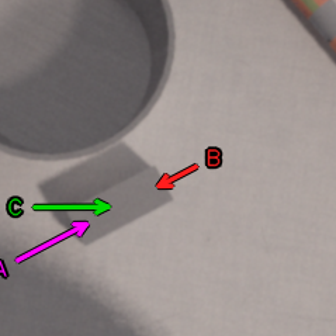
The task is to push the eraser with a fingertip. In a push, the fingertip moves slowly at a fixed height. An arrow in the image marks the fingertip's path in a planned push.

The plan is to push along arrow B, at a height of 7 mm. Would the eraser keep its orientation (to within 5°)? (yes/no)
yes
